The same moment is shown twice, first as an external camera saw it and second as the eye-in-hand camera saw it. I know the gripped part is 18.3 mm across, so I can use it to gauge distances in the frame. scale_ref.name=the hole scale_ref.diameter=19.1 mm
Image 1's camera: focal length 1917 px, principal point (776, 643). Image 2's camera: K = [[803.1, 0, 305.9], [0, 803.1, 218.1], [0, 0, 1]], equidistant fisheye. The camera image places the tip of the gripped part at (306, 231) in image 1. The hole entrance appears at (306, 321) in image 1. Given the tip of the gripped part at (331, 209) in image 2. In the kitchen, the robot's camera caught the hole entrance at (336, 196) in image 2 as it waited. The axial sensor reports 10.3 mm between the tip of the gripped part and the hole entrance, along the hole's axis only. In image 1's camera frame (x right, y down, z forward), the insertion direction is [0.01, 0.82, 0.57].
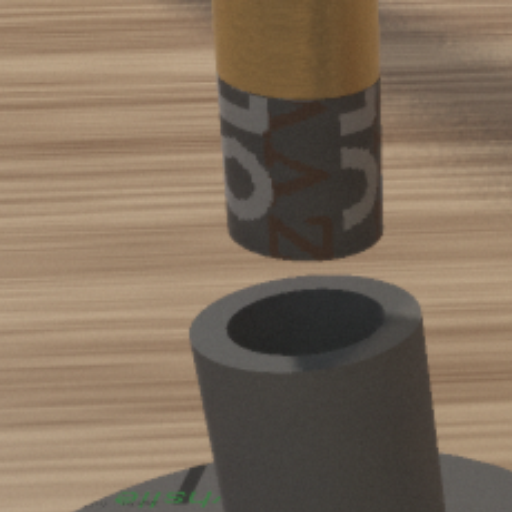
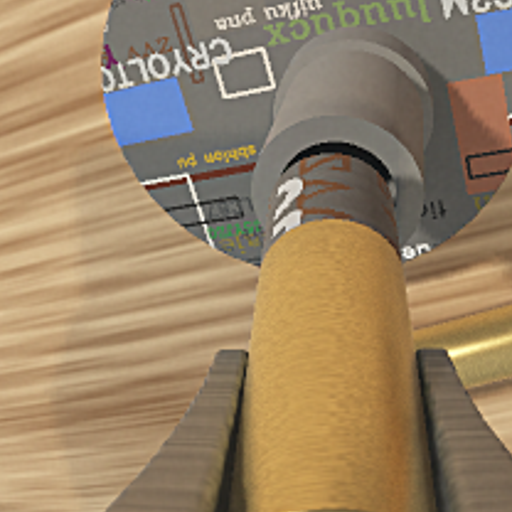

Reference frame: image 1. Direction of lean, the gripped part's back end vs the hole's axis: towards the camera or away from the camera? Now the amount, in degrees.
2° towards
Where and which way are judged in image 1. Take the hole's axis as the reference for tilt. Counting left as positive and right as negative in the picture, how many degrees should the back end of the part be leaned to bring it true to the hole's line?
5°
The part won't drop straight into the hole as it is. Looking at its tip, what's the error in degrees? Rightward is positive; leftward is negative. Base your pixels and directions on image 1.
-5°
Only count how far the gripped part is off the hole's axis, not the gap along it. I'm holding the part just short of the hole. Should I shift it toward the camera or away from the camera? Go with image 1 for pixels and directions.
I should shift it toward the camera.
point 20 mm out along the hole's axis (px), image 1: (281, 163)
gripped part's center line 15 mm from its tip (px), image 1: (300, 110)
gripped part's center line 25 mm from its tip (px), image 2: (331, 306)
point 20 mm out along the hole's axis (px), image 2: (323, 262)
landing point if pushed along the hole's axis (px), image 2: (337, 178)
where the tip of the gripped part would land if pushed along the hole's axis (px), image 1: (318, 310)
